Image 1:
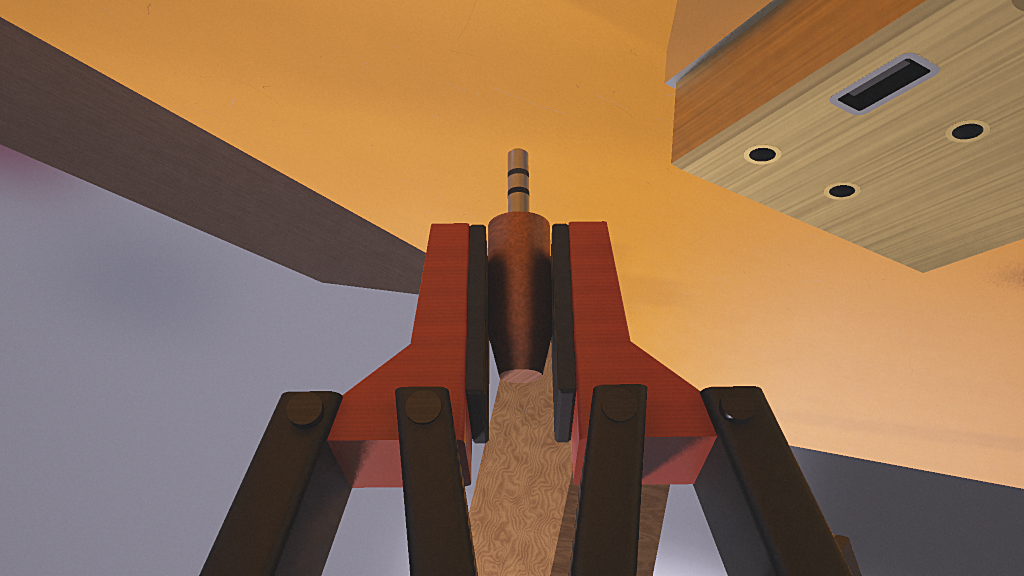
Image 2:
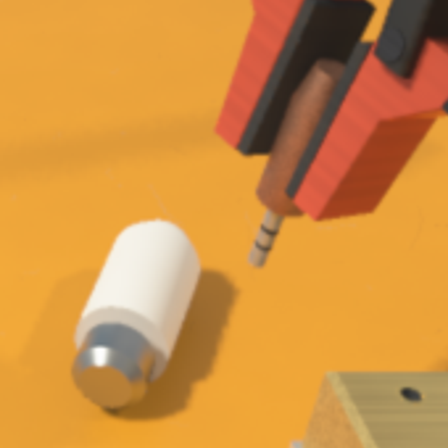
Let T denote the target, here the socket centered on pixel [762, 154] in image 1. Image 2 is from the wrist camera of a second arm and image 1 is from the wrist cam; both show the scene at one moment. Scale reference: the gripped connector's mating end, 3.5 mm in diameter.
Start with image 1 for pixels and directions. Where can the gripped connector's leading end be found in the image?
x=517, y=152
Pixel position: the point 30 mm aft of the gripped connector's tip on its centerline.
x=520, y=319
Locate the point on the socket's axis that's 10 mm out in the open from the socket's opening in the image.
x=761, y=208
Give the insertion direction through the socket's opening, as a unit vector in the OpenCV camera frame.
[0.12, -0.92, 0.38]
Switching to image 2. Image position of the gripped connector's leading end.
x=255, y=264
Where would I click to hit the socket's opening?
x=411, y=394
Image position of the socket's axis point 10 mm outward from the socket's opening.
x=429, y=348
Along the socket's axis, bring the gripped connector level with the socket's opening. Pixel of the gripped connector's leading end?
x=250, y=281
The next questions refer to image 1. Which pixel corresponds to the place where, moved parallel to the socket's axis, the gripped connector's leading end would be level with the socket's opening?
x=520, y=132
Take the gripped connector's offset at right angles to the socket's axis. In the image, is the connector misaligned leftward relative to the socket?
Yes
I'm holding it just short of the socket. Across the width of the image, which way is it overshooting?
To the left.
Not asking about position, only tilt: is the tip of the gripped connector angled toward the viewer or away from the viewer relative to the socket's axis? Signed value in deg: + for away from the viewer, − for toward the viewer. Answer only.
1.0
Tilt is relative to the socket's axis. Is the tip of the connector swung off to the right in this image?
No.
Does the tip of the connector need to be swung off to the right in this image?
Yes.
